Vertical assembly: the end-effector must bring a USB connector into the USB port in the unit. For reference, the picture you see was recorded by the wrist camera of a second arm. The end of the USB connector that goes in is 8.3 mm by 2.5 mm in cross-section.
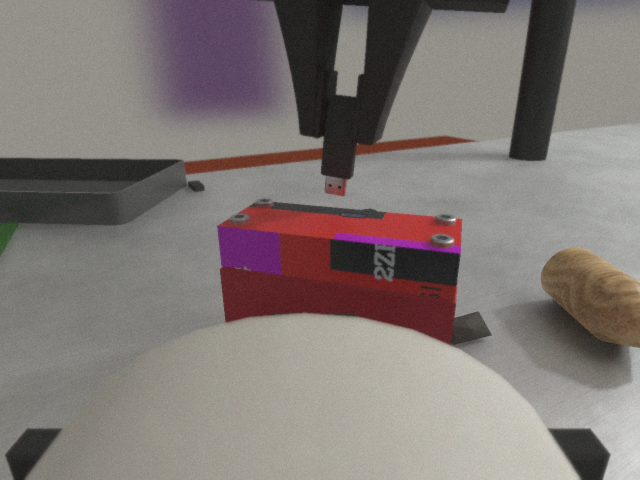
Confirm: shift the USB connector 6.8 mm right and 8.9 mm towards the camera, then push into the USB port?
Not yet. Swing the USB connector's top 5 degrees left, pivoting on its tip. Then make that move, and guide it straight in.
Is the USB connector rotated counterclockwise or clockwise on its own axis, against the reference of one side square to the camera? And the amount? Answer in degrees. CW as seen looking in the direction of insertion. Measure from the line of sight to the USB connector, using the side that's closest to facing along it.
16 degrees clockwise
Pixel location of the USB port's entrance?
(353, 215)
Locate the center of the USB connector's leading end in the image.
(335, 194)
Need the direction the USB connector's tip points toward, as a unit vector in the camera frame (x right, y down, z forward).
[-0.08, 0.91, 0.40]
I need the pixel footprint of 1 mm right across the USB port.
2.8
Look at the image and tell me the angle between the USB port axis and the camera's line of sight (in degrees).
71
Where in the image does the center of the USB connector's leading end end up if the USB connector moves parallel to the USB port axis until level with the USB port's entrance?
(334, 207)
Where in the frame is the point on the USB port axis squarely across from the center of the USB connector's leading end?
(353, 201)
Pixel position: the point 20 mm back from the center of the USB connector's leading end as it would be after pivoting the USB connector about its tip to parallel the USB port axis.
(335, 139)
